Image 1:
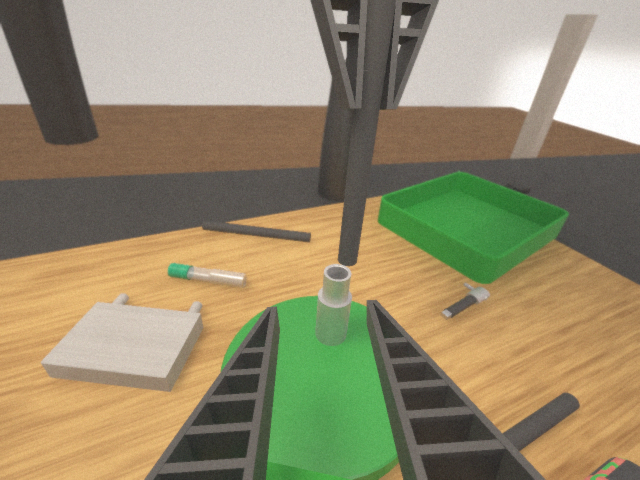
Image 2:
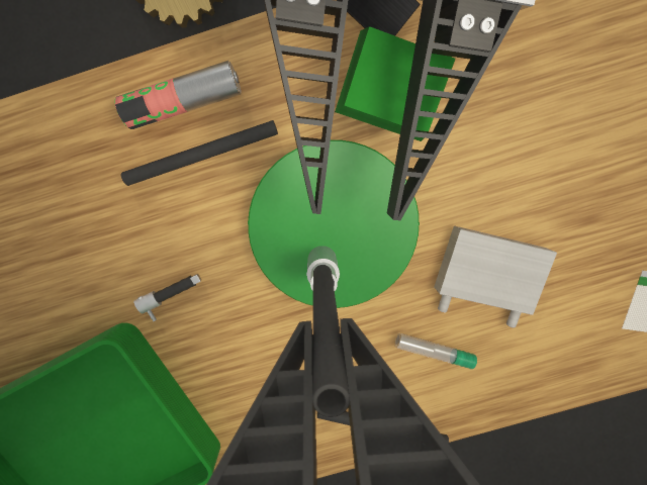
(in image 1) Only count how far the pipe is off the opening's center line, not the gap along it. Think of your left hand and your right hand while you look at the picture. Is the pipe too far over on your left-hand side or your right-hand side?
It's too far over on the right-hand side.

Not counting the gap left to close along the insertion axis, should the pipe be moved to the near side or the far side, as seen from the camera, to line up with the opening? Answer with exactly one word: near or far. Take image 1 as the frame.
far

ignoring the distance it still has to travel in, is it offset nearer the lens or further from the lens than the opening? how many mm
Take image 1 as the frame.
nearer the lens, 10 mm
